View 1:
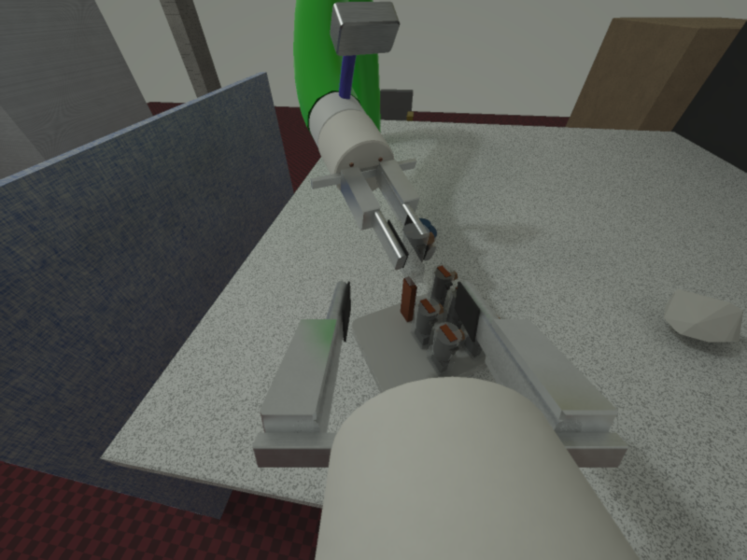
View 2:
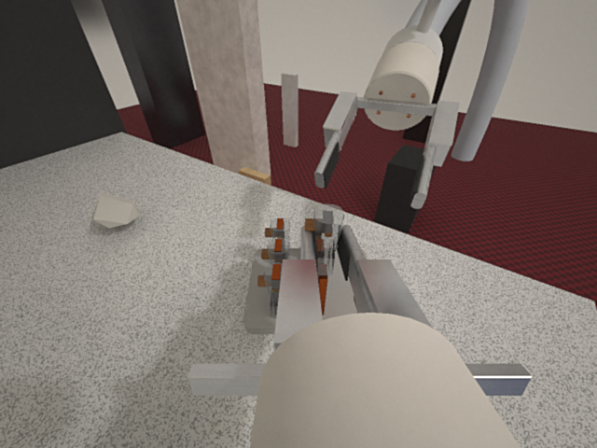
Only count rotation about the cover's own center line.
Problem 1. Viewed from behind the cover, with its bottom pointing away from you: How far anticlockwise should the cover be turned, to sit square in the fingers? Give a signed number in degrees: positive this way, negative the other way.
4

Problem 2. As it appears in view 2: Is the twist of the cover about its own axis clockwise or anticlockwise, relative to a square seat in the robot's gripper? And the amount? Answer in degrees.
clockwise, 4 degrees

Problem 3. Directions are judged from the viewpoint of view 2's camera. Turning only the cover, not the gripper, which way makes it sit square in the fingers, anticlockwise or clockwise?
anticlockwise
